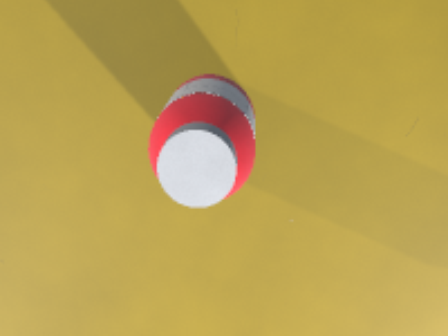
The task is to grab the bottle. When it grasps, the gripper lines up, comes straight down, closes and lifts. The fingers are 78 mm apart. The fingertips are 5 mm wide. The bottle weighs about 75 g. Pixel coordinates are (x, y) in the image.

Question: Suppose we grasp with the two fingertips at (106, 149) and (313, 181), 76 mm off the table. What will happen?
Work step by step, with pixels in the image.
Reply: Way in: clear.
The fingers overlap it by 16 mm from their tips.
Width at the pads: 29 mm
Once gripped, the pads press on it head-on.
Weight: about 75 g
Center of mass: (205, 138), 2 mm horizontally from the middle of where it's gripped
The pads can hold that.
Answer: It's held firmly, and lifts cleanly.
